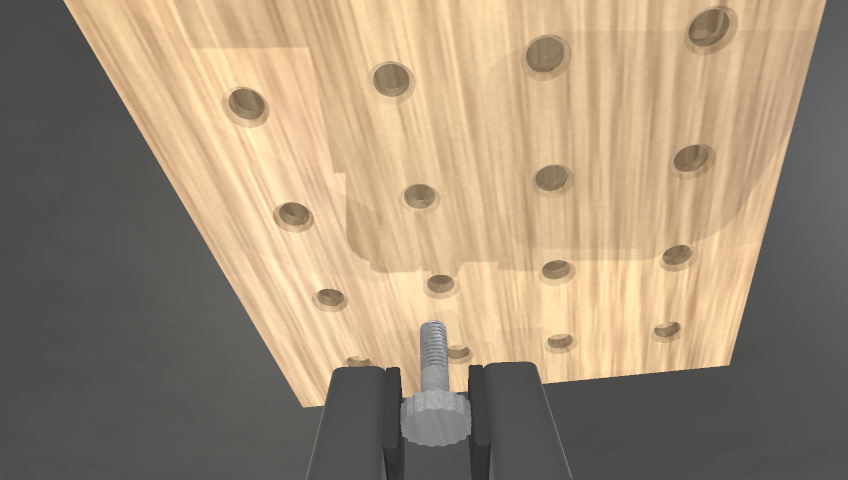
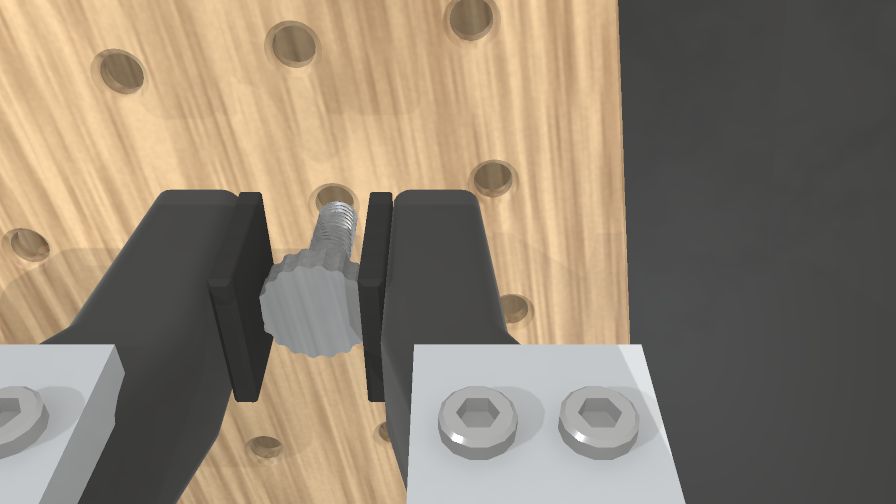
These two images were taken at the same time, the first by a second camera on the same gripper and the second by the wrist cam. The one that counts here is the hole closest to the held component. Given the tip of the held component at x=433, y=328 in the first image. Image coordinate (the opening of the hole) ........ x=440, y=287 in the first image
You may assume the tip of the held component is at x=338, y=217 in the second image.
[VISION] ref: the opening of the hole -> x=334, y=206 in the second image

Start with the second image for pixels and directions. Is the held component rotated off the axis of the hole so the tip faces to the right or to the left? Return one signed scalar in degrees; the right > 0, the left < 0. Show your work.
Tip at x=338, y=217
20 mm back along its center line: x=316, y=312
If it were straight, that would be at x=319, y=312
The difference has a component of 3.0 px to the left
At about 9.68 px/mm, that's 3.0 / 9.68 = 0.3 mm
Its back end leans asin(0.3 / 20) = 1° that way, so its tip points to the right
Final answer: +1

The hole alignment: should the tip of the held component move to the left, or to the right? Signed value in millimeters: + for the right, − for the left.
-0.9

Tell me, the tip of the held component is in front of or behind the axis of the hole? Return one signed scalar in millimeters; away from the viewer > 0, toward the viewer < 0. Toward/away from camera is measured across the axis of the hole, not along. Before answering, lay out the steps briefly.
The second image: tip at x=338, y=217, hole at x=334, y=206
The first image: tip at x=433, y=328, hole at x=440, y=287
Let g be the gap along the axis, d the offset away from the second image's camera, and s the offset to the right in the second image
s ≈ 0.9 mm
In the second image it looks 1.3 mm out along the axis: 0.49 g + 0.87 d - 0.01 s = 1.3
In the first image it looks 7.5 mm out along the axis: 0.74 g - 0.65 d - 0.17 s = 7.5
Solving: g = 7.8 mm, d = -2.9 mm
Final answer: -2.9
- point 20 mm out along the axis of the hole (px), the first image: x=442, y=376
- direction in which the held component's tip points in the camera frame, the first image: [-0.01, -0.69, 0.72]
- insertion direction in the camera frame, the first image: [0.00, -0.69, 0.72]
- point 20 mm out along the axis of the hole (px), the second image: x=315, y=290
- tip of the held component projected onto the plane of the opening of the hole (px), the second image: x=344, y=188
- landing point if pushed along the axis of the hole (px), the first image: x=432, y=296

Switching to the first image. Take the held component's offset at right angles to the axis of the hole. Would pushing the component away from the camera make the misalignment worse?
Yes

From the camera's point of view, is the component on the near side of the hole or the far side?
The far side.
